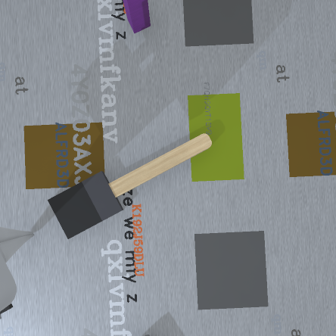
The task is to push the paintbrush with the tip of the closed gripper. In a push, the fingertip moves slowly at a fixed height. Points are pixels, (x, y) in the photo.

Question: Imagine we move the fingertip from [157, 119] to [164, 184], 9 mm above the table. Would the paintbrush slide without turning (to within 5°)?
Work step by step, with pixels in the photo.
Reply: In the photo, it goes mostly down.
The center of mass is at [116, 188].
The push's line passes right of the center of mass.
Pushing down, right of the center of mass, turns it clockwise.
Answer: No.
